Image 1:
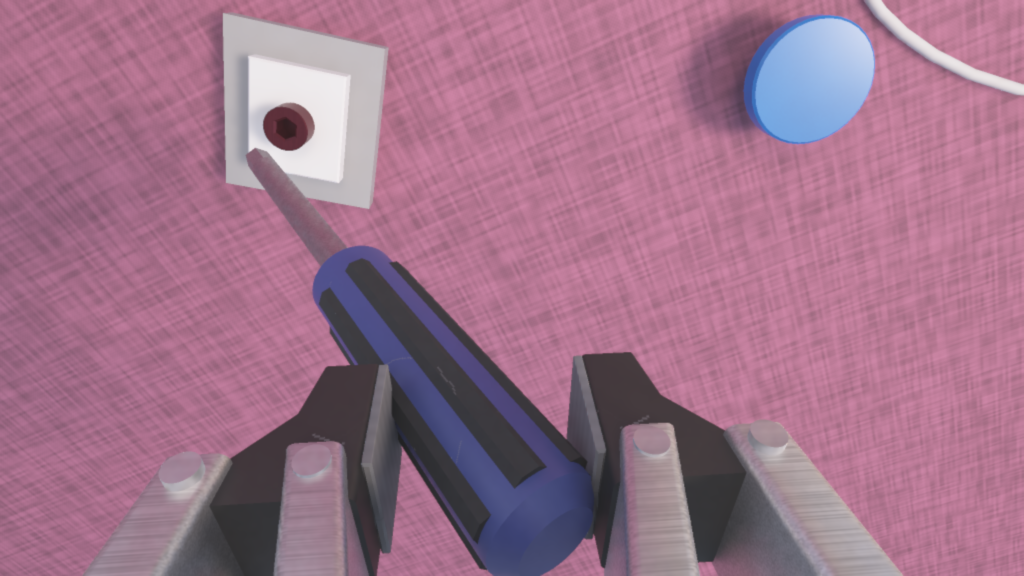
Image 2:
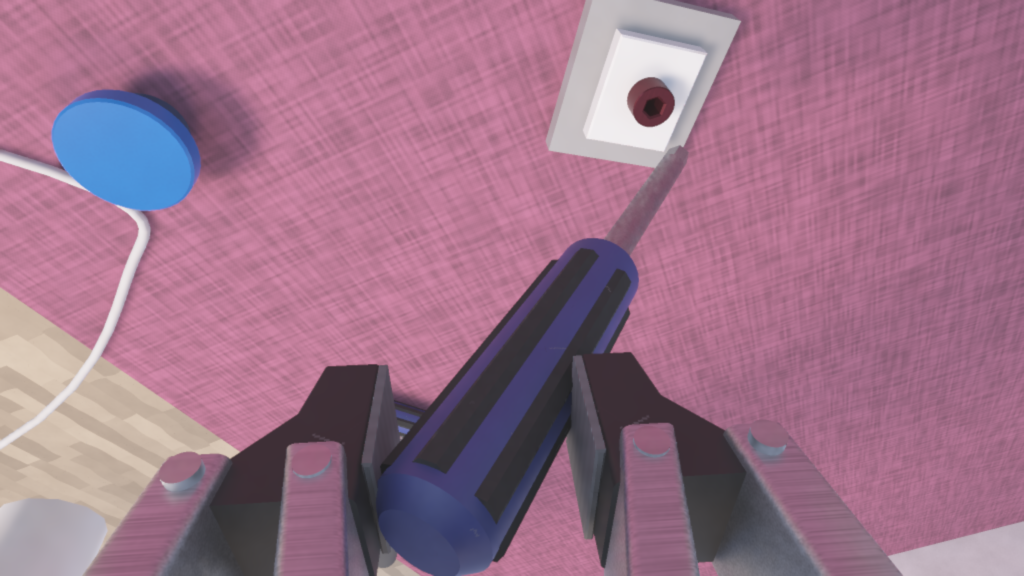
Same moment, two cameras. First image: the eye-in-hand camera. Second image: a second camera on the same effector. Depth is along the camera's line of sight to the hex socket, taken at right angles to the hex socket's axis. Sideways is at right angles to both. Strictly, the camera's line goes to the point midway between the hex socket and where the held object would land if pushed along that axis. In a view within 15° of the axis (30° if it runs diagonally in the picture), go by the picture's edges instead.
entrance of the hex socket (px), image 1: (285, 129)
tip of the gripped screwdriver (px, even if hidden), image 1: (257, 158)
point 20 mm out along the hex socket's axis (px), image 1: (266, 141)
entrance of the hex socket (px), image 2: (654, 107)
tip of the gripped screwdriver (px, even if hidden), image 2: (678, 155)
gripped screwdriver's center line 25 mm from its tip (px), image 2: (660, 182)
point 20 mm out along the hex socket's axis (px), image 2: (670, 131)
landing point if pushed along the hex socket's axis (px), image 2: (645, 106)
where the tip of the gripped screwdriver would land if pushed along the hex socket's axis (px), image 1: (295, 131)
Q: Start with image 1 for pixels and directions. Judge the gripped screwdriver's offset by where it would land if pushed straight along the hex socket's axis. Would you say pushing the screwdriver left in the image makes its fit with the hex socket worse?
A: No
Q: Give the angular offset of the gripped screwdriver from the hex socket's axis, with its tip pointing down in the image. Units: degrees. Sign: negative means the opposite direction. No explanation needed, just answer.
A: -7
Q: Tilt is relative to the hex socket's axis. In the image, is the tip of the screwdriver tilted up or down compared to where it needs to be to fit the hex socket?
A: up
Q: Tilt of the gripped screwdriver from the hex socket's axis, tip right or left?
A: left
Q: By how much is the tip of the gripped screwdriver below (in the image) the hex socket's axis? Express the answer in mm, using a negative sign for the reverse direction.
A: +0.8
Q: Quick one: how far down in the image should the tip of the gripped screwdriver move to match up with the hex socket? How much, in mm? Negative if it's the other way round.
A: -0.8
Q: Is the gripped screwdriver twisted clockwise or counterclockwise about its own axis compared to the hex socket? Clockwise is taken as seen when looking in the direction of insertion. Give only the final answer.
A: counterclockwise
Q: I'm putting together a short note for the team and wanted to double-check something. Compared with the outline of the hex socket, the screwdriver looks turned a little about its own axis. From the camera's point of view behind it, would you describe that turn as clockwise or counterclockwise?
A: Counterclockwise
